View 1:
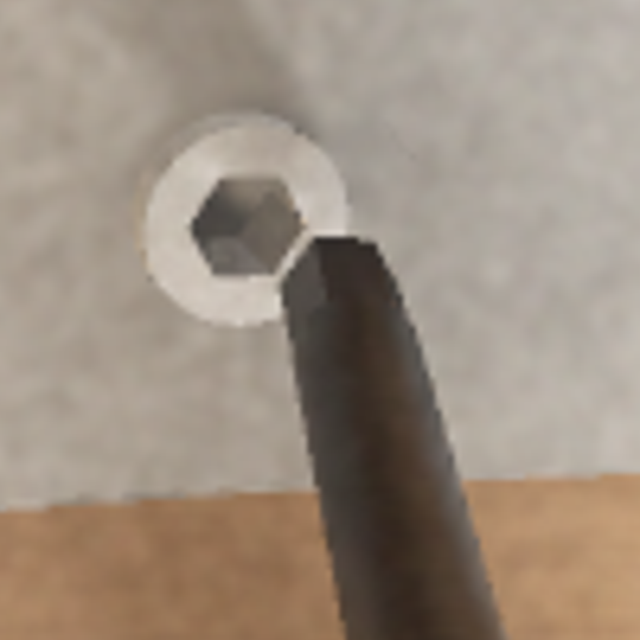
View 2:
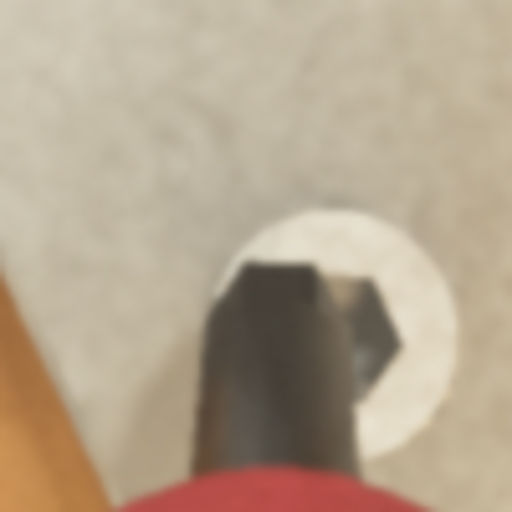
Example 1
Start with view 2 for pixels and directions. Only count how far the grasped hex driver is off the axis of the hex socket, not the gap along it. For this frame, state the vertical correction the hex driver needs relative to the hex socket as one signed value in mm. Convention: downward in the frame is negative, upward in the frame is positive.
-2.2 mm
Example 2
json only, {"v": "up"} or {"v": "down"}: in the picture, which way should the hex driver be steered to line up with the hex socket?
{"v": "down"}
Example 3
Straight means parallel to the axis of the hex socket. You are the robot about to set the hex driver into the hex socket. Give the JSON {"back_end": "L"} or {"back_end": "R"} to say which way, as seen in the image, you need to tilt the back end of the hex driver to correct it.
{"back_end": "L"}
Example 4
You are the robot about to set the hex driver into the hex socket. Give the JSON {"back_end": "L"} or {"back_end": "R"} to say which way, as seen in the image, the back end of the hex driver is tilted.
{"back_end": "R"}
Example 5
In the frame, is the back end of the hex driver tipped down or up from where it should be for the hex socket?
down
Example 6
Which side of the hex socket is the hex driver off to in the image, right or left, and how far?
Left, 0.9 mm
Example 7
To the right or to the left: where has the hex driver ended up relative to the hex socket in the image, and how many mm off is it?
To the left, 0.9 mm
